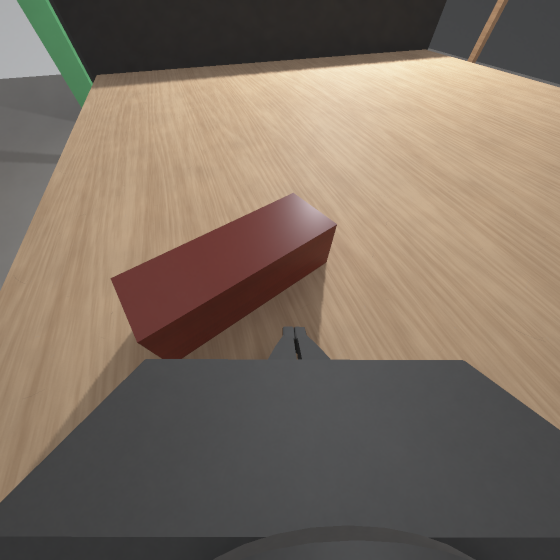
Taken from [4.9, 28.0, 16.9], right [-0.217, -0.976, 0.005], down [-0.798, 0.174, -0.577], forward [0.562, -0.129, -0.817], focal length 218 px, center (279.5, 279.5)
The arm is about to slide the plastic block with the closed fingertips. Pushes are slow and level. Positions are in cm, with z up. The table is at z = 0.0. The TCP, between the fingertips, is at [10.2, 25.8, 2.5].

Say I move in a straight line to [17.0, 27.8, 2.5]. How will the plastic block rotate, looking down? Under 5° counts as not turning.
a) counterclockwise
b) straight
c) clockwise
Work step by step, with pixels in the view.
The push goes from [293, 333] to [250, 263].
In the view, it goes mostly up.
The center of mass is at [239, 268].
The push's line passes right of the center of mass.
Pushing up, right of the center of mass, turns it counterclockwise.
Answer: a

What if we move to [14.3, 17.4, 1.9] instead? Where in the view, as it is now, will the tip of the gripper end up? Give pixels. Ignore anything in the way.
[374, 272]
